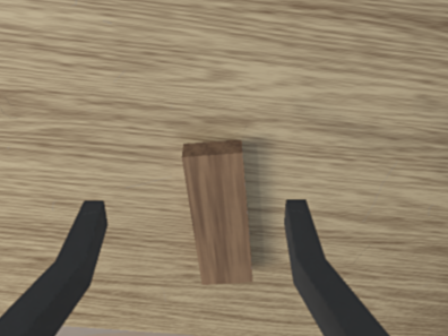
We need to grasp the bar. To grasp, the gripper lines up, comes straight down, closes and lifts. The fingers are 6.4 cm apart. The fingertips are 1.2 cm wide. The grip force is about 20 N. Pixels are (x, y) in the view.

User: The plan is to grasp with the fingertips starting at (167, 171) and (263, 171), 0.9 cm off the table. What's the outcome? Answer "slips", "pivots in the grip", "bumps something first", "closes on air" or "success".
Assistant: success
